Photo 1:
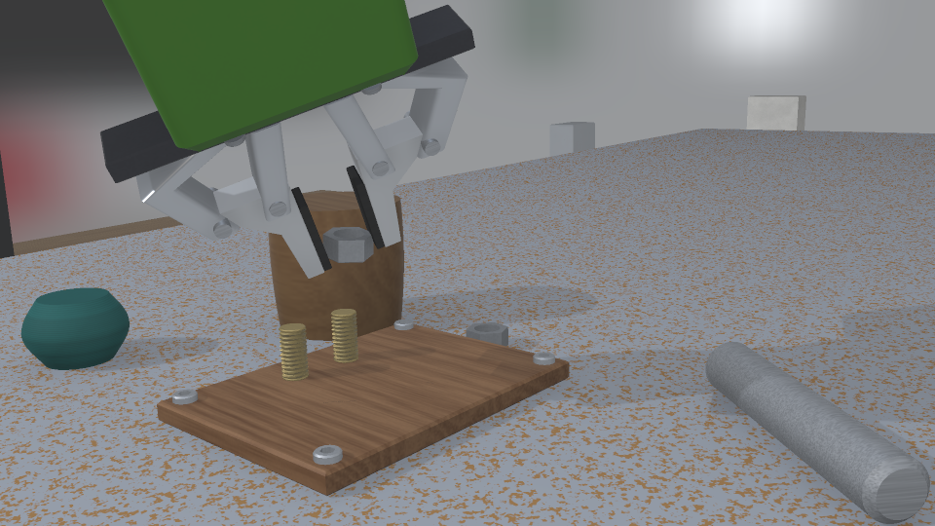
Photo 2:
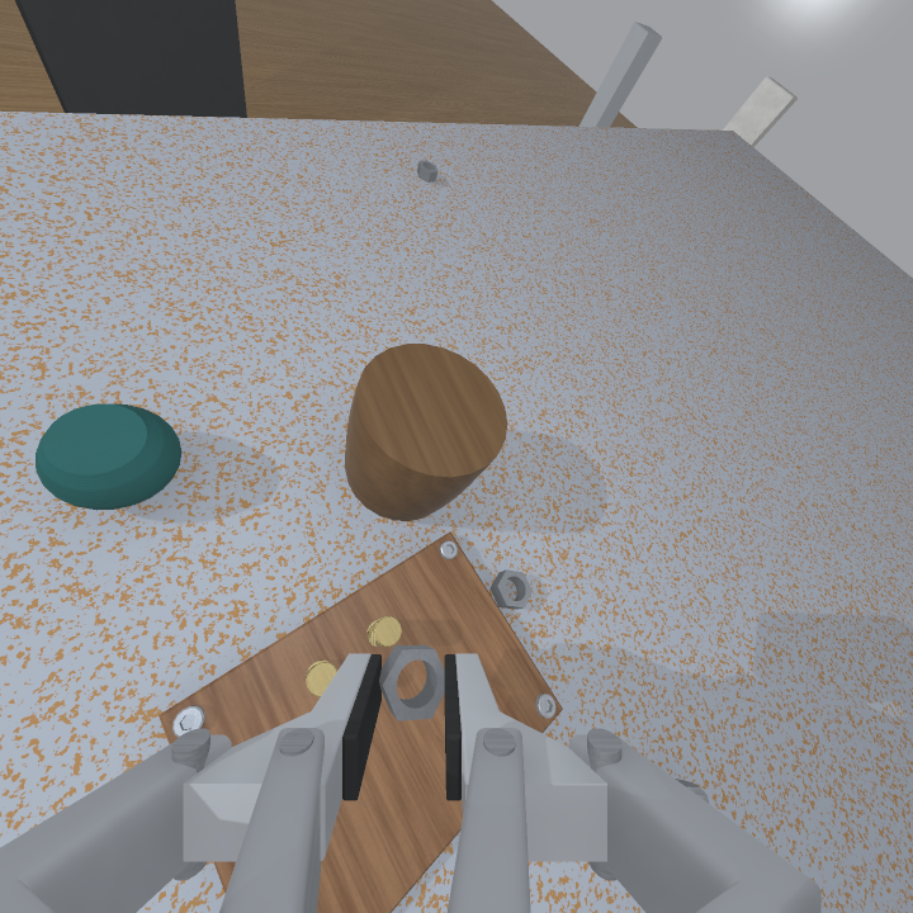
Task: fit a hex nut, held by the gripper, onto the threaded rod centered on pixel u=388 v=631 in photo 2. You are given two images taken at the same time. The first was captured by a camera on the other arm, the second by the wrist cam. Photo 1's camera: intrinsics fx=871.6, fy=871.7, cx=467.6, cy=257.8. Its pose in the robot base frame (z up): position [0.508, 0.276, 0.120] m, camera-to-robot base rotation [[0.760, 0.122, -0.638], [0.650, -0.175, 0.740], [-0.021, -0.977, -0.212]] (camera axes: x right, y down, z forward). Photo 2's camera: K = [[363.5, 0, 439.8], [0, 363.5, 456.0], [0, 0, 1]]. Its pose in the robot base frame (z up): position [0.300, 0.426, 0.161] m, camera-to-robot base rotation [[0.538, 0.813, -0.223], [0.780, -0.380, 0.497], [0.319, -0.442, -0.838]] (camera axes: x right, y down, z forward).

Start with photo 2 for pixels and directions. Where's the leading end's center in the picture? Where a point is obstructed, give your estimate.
(408, 676)
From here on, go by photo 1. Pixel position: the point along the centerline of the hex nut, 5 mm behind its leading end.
(348, 239)
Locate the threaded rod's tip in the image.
(343, 311)
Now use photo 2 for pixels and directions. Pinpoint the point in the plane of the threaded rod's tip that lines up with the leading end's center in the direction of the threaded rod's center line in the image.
(390, 671)
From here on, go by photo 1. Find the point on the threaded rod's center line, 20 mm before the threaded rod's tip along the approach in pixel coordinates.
(340, 248)
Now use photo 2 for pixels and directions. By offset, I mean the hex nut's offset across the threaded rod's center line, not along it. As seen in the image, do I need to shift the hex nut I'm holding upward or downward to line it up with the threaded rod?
upward
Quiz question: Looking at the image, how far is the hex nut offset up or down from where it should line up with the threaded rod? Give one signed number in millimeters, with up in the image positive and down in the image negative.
-9.9 mm
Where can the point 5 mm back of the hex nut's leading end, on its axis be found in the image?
(414, 681)
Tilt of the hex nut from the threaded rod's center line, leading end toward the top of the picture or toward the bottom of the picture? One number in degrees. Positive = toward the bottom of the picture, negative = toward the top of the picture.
-7.7
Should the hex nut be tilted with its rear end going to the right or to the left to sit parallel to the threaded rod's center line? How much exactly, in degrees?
left, 2.5°
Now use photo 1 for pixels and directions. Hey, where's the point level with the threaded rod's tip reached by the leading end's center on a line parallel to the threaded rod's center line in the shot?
(351, 320)
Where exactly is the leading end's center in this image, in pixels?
(348, 255)
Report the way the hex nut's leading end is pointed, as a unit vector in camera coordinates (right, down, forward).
[-0.06, 0.94, 0.33]
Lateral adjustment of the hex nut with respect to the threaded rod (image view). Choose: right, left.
Left
